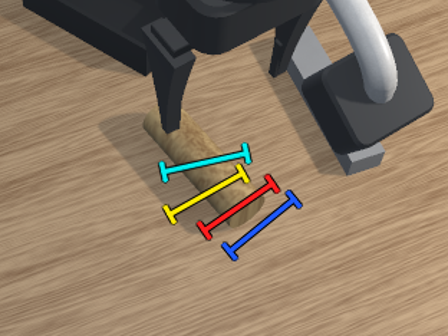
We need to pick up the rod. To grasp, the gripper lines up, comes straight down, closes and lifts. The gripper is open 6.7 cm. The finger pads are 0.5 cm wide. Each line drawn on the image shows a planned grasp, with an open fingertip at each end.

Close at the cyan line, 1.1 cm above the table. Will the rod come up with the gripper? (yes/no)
yes
